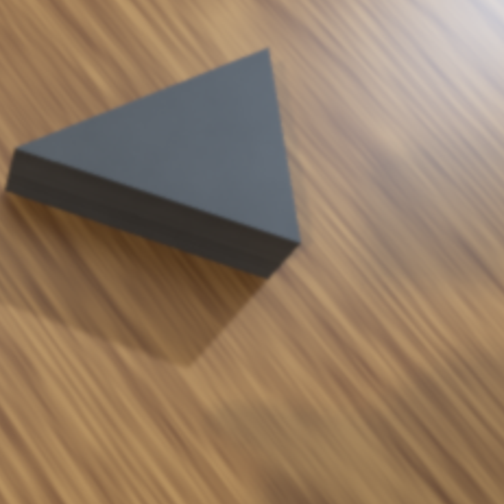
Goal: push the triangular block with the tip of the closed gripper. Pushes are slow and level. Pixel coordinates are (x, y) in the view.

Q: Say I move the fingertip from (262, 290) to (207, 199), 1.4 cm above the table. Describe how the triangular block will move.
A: It slides, and turns counterclockwise by about 15° (seen from above).
